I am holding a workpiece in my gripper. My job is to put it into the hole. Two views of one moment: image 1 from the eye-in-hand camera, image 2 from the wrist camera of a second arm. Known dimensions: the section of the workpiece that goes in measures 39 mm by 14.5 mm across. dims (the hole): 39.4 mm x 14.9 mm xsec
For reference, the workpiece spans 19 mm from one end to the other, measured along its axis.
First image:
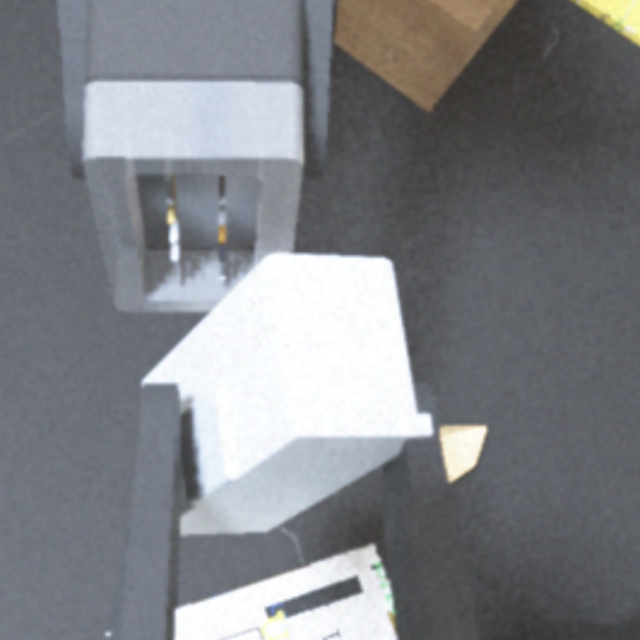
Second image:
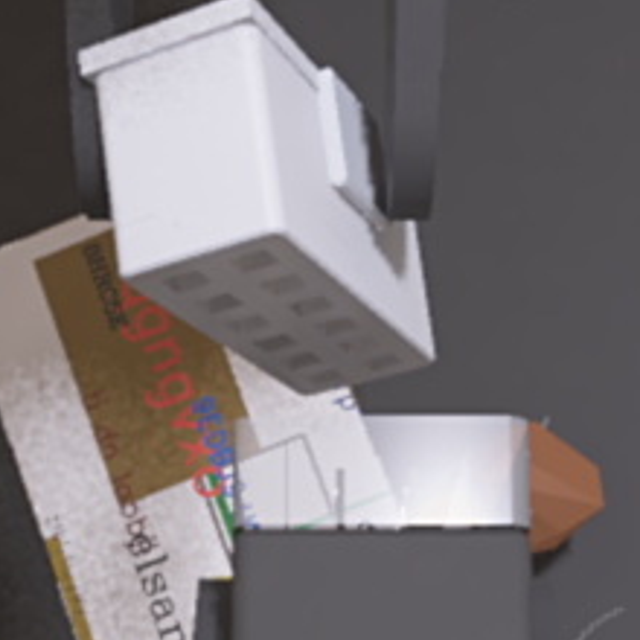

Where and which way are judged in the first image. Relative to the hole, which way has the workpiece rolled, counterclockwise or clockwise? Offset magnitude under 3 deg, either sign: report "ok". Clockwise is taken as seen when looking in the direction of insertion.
clockwise

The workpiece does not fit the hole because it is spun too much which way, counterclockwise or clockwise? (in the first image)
clockwise

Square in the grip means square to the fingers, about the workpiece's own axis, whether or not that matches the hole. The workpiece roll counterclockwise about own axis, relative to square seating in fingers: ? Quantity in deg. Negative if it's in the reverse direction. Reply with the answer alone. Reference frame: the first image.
-23

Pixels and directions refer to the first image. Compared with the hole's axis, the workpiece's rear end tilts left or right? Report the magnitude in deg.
8 deg right

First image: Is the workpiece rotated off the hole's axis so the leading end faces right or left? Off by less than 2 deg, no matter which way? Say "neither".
left

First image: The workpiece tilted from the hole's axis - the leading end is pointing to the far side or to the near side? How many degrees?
1 deg to the far side

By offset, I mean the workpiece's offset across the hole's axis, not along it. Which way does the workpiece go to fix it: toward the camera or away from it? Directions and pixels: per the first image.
Away from the camera, 9 mm.

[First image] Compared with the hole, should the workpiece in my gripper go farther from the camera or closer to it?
It should go farther from the camera.

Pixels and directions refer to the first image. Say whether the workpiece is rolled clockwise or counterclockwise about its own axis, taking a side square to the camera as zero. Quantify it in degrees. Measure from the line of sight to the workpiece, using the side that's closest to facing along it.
27 deg clockwise
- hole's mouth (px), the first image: [197, 245]
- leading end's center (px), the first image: [256, 325]
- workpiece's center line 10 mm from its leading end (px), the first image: [268, 410]
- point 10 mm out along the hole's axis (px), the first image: [196, 323]
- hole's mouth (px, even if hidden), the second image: [369, 501]
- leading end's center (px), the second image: [292, 325]
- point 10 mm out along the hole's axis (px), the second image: [368, 397]
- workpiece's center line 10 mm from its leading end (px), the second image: [278, 219]
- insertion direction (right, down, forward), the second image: [0.00, 0.98, -0.18]
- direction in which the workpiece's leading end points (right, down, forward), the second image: [0.13, 0.98, -0.16]
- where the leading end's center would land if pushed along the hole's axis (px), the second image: [292, 472]
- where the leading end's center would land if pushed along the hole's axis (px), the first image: [256, 214]

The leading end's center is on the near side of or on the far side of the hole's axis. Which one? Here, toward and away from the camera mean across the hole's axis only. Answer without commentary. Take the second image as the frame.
near side

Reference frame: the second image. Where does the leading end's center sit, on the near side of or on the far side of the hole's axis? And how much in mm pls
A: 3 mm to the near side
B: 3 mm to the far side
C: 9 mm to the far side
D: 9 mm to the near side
D
